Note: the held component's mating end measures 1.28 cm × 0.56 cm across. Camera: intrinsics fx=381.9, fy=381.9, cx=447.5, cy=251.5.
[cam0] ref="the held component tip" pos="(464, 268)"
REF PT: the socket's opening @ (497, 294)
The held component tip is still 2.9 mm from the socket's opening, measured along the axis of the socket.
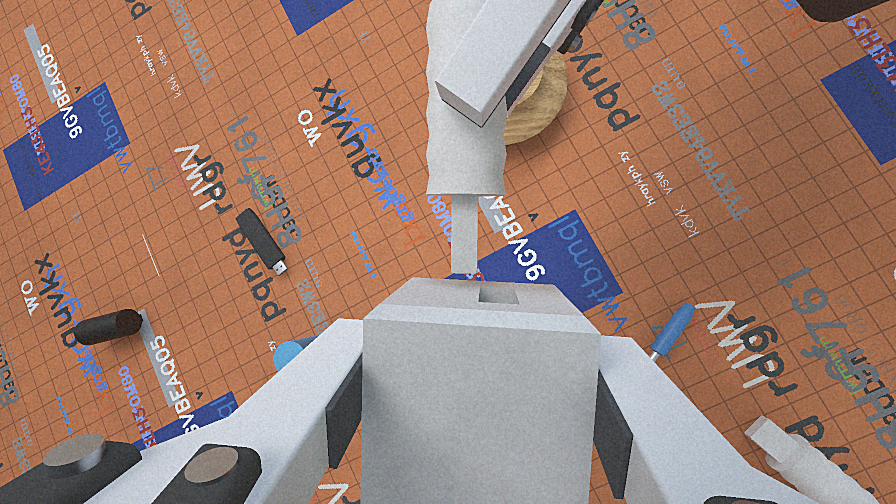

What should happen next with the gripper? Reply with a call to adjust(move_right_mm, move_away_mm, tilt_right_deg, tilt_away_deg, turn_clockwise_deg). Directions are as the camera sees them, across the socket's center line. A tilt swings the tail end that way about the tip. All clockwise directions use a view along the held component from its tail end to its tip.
adjust(7.3, -14.3, 2, 2, 1)
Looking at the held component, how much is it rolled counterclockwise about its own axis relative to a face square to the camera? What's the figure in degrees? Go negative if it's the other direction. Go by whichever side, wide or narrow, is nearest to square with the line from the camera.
-2
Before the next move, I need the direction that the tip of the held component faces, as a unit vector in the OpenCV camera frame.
[-0.01, 0.99, 0.12]
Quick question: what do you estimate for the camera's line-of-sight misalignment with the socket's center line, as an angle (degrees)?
78 deg
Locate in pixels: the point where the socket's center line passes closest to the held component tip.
(498, 280)
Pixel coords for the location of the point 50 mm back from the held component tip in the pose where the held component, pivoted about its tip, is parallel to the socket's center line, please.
(474, 46)
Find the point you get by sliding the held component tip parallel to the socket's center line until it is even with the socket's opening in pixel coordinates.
(464, 280)
